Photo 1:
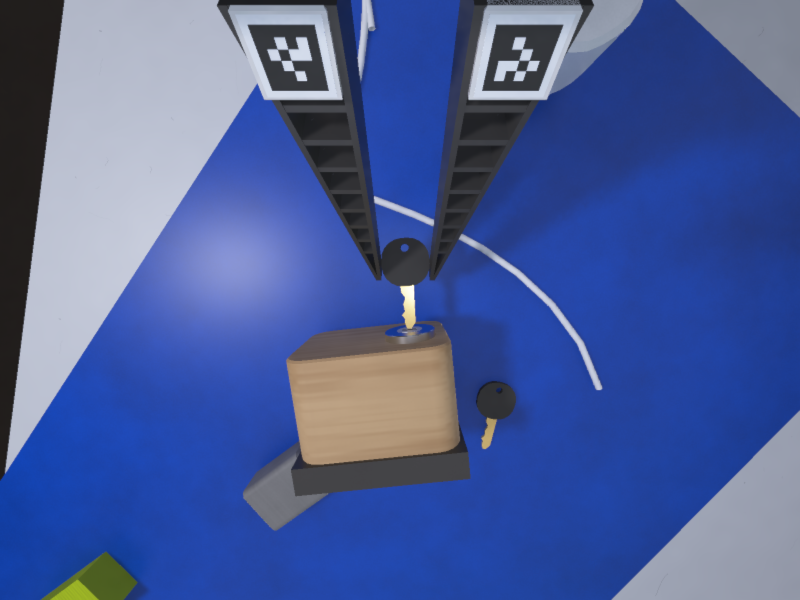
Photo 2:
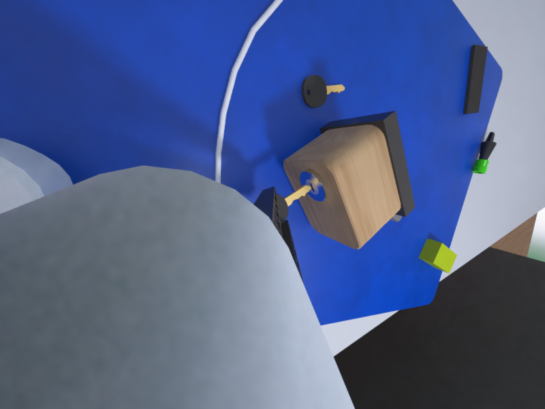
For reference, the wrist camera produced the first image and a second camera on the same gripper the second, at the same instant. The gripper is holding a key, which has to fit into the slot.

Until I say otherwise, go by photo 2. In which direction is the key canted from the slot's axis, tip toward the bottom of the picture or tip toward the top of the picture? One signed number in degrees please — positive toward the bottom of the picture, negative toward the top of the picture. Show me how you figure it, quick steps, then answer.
Tip at [310, 187]
20 mm back along its center line: [286, 201]
If it were straight, that would be at [288, 203]
The difference has a component of 2.6 px toward the top of the picture
At about 1.49 px/mm, that's 2.6 / 1.49 = 1.7 mm
Its rear end leans asin(1.7 / 20) = 5° that way, so its tip points toward the bottom of the picture
Answer: 5
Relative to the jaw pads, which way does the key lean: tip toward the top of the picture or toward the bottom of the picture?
Up
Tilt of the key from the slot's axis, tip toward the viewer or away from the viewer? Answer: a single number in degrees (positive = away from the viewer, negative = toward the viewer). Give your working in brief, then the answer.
Tip at [310, 187]
20 mm back along its center line: [286, 201]
If it were straight, that would be at [288, 203]
The difference has a component of 0.6 px away from the viewer
At about 0.52 px/mm, that's 0.6 / 0.52 = 1.2 mm
Its rear end leans asin(1.2 / 20) = 3° that way, so its tip points toward the viewer
Answer: -3
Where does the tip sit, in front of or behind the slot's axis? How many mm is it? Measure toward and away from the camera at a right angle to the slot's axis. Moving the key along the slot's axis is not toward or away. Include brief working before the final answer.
Photo 2: tip at [310, 187], slot at [311, 187]
Photo 1: tip at [409, 328], slot at [409, 329]
Let g be the gap along the axis, d the offset away from photo 2's camera, and s the offset downward in photo 2
s ≈ -0.9 mm
In photo 2 it looks 1.0 mm out along the axis: 0.89 g + 0.46 d = 1.0
In photo 1 it looks 0.0 mm across the axis (right is positive): -0.47 d - 0.88 s = 0.0
Solving: g = 0.3 mm, d = 1.7 mm
Answer: 1.7 mm behind
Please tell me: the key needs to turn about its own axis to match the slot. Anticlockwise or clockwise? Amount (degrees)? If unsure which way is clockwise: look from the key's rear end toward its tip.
Hard to tell from this view: somewhere between 24° clockwise and 11° anticlockwise. I'd look again from closer, or from another side.
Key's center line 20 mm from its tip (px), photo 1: [407, 288]
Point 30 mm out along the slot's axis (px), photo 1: [402, 268]
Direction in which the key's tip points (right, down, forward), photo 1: [0.06, 1.00, 0.05]
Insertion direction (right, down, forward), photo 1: [0.11, 0.98, 0.14]
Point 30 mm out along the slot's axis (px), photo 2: [279, 212]
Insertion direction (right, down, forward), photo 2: [0.76, -0.58, 0.30]
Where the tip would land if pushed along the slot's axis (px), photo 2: [310, 186]
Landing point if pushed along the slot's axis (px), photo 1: [409, 328]
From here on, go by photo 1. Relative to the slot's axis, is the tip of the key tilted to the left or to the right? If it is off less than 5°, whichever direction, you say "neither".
neither
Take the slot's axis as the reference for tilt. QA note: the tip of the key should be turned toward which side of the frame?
Right
